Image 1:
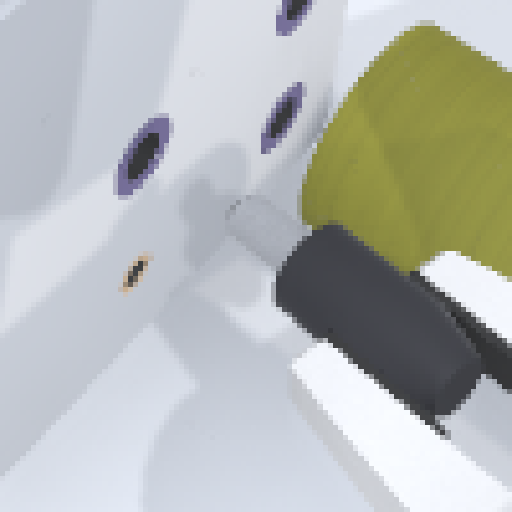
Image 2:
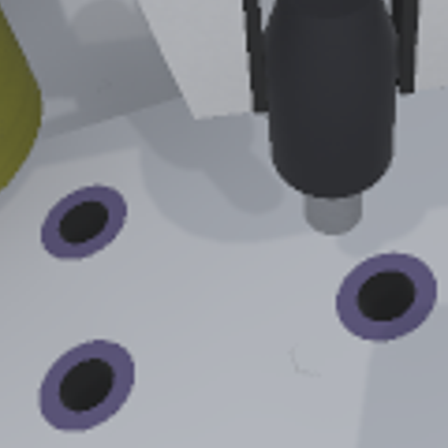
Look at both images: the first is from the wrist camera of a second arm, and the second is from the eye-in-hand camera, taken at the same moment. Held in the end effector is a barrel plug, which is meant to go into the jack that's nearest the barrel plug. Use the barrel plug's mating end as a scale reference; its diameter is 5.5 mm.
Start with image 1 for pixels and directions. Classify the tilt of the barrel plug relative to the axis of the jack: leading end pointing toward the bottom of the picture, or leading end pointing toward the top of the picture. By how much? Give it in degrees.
up, 7 deg
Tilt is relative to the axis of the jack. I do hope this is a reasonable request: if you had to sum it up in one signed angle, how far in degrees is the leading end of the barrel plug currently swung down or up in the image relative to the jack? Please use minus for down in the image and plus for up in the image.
+7°
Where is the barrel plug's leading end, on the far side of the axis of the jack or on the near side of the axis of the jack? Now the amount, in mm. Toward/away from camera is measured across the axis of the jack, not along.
far side, 2.5 mm
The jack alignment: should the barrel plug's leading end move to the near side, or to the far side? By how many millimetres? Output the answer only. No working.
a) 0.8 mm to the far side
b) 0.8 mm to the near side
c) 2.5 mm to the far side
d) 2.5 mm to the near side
d
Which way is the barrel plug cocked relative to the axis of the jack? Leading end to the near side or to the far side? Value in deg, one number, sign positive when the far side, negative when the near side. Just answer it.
14
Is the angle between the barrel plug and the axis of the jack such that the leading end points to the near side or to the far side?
far side
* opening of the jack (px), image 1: (142, 156)
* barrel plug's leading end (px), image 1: (241, 210)
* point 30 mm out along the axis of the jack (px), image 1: (375, 298)
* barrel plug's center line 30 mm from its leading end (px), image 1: (442, 374)
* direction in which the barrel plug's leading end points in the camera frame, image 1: [-0.55, -0.54, 0.63]
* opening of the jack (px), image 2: (386, 295)
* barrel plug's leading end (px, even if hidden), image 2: (333, 215)
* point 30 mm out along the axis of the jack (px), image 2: (300, 95)
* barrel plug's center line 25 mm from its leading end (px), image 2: (329, 45)
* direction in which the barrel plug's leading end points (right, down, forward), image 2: [0.01, 0.64, 0.77]
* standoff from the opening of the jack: 12.0 mm
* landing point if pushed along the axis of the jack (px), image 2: (365, 286)
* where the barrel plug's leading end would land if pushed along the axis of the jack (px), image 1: (152, 156)
